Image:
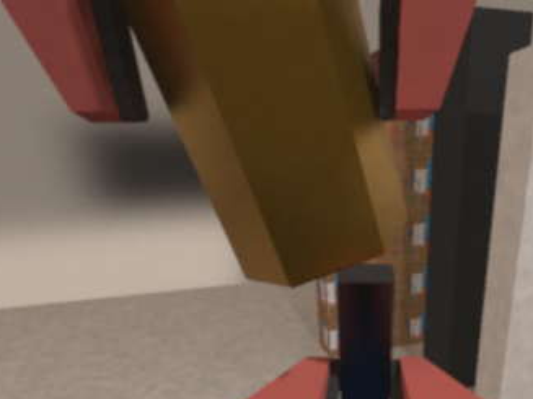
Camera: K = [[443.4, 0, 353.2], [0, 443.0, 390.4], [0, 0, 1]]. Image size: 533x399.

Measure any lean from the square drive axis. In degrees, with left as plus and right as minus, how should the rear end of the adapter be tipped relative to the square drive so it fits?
-17°

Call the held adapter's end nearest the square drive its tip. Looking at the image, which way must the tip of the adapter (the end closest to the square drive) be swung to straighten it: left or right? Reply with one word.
left

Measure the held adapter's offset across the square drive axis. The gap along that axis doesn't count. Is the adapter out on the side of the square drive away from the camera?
No

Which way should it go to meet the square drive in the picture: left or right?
Right

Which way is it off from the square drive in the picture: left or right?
Left

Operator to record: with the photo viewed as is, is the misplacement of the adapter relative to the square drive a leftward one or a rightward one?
Leftward
